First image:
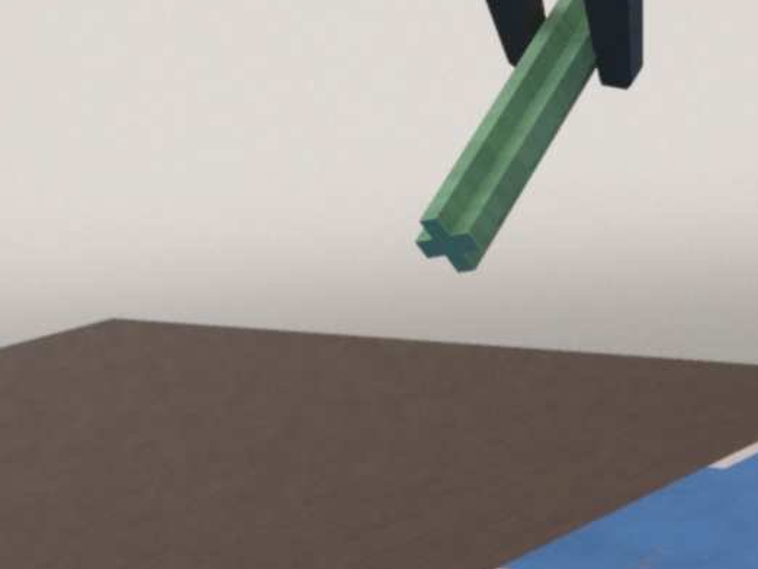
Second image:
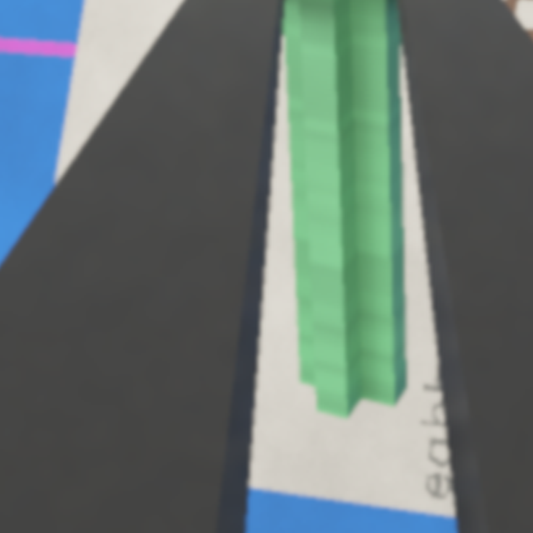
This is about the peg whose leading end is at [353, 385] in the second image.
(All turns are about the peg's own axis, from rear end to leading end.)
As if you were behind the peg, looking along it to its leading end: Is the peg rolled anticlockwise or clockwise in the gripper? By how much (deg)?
Clockwise, 24.8 deg
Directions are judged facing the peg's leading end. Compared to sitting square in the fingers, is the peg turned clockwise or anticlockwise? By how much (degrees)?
Anticlockwise, 24.8 deg
